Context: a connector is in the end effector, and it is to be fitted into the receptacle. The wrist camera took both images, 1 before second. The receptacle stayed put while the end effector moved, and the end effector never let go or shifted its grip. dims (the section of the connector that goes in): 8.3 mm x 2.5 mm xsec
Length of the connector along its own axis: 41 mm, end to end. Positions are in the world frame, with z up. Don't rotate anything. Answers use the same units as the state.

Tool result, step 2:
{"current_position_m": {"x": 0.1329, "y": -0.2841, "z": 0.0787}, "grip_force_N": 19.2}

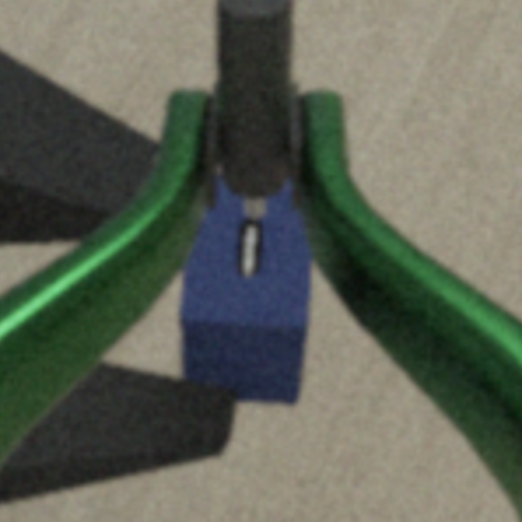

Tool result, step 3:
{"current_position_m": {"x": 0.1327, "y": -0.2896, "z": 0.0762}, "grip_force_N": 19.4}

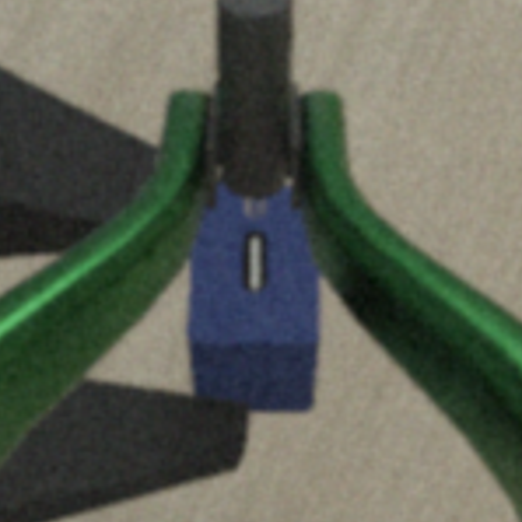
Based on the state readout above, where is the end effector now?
{"x": 0.1327, "y": -0.2896, "z": 0.0762}

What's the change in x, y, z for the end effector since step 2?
{"x": -0.0002, "y": -0.0055, "z": -0.0025}
